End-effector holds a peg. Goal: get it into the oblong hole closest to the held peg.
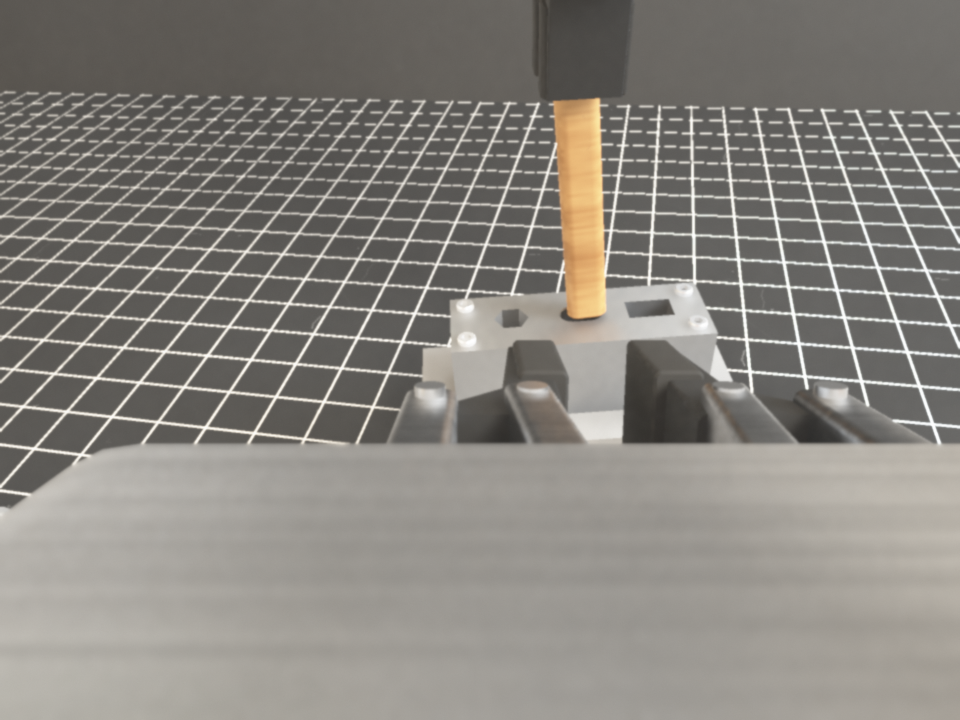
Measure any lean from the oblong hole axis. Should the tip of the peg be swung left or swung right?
It should be swung left.
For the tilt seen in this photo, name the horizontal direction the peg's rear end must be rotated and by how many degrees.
Right, 4°
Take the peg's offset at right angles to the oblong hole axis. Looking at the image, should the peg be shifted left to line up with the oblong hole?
Yes
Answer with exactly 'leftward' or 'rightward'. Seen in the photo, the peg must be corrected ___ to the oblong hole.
leftward
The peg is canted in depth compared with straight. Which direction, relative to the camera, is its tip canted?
Toward the camera
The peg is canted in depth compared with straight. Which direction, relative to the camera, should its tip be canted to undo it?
Away from the camera
